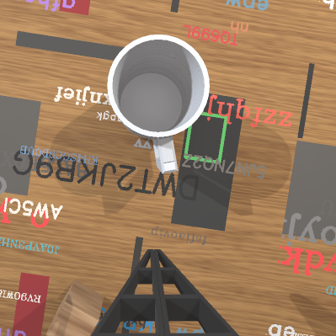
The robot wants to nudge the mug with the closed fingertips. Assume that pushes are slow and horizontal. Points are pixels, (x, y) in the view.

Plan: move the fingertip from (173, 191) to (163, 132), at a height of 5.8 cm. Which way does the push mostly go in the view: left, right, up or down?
up

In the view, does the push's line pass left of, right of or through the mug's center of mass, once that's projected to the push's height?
Through it

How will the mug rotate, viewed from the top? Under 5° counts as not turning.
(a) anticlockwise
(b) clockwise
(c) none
c
